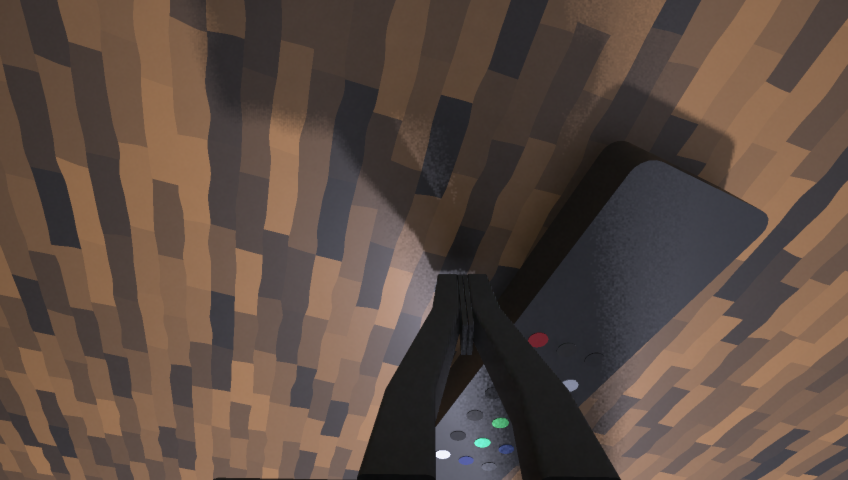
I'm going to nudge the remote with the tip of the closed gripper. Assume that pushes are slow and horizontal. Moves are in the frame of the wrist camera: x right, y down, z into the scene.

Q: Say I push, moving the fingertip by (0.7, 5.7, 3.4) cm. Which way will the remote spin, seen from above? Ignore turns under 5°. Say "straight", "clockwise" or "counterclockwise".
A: counterclockwise

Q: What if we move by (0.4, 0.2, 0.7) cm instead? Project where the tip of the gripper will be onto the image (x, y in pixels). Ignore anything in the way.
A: (470, 291)

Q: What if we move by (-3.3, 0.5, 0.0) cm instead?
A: (368, 302)

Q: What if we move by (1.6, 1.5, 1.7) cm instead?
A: (496, 318)

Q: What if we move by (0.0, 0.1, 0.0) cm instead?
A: (461, 291)
